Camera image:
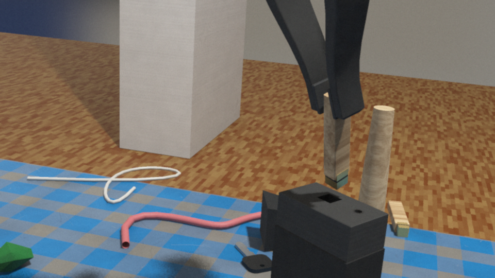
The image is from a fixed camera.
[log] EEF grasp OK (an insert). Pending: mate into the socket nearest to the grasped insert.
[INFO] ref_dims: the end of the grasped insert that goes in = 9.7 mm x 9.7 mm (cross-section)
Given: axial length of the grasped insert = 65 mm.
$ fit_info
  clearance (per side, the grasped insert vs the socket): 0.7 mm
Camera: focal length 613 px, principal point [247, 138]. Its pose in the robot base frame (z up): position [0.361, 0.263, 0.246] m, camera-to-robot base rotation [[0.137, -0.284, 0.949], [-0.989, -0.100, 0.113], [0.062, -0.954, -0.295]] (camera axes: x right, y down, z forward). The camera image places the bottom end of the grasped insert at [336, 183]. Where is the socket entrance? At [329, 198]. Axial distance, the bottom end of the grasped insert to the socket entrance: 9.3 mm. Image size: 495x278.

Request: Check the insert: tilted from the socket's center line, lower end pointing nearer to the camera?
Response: no
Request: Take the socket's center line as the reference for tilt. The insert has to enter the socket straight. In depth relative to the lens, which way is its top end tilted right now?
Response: Toward the lens
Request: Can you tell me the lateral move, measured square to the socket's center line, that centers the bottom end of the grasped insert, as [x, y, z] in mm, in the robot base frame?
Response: [-3.0, 3.2, 0.0]
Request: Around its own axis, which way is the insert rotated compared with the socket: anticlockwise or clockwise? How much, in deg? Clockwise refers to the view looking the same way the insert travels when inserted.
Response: Unclear from this view: somewhere between 4° clockwise and 26° anticlockwise. I'd look again from closer, or from another side.
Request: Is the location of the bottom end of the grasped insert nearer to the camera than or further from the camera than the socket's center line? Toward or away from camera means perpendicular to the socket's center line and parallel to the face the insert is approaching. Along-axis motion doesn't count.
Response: further
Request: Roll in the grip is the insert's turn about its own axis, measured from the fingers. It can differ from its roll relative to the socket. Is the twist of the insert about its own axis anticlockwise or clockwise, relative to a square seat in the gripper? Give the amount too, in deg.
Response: Can't tell exactly from this view: somewhere between 5° clockwise and 25° anticlockwise. A closer look or another angle would help.
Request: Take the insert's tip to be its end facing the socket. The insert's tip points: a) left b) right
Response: b
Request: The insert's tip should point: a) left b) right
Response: a
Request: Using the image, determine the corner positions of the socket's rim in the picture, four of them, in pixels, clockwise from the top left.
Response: [316, 197], [329, 193], [342, 199], [330, 203]
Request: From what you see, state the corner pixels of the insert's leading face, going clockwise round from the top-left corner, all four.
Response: [325, 183], [336, 176], [347, 183], [336, 190]
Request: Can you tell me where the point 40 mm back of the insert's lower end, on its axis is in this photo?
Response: [337, 129]
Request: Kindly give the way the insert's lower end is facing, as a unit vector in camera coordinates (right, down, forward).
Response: [0.07, 0.81, 0.58]
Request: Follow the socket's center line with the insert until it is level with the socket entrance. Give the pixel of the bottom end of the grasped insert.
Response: [334, 197]
